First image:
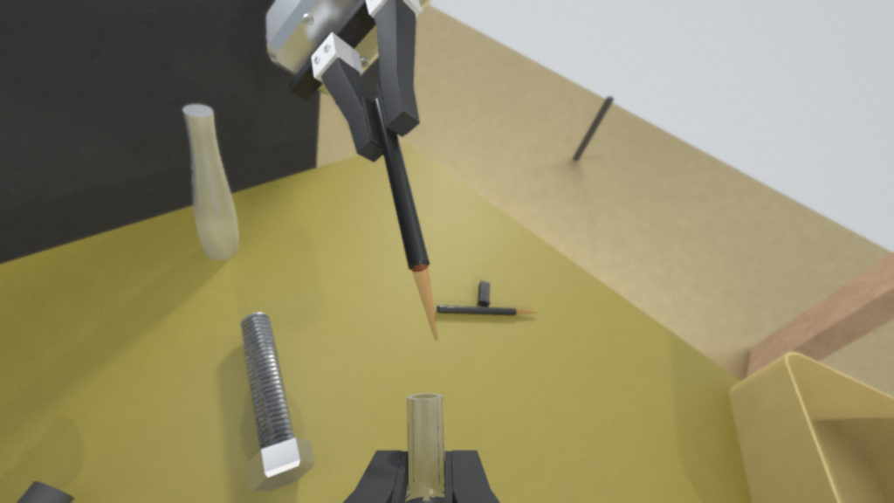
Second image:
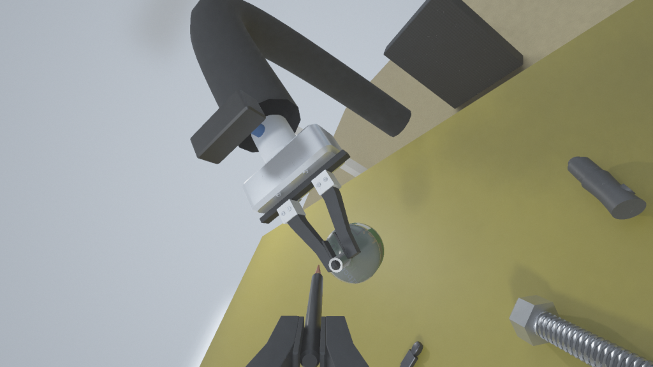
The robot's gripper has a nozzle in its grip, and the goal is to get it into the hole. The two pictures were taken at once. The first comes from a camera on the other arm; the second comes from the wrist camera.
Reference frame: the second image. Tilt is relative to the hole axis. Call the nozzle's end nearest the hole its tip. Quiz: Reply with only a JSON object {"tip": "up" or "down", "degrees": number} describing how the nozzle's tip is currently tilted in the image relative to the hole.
{"tip": "up", "degrees": 5}

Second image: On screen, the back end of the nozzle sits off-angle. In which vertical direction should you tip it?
Up

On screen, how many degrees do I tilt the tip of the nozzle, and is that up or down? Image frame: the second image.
5°, down

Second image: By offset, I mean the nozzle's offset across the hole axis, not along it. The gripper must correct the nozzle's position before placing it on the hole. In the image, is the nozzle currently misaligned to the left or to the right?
To the left

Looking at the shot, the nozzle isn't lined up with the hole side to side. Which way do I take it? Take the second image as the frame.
Right

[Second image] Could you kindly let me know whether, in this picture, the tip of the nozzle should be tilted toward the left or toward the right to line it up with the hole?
The tip should be tilted toward the right.

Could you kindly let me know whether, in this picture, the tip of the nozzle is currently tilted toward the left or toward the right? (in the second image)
The tip is tilted toward the left.

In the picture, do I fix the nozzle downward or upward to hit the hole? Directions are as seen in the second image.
Fix it downward in the picture.

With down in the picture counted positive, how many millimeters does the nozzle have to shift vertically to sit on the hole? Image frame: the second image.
2.9 mm

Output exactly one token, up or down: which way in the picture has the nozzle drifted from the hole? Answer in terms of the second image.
up
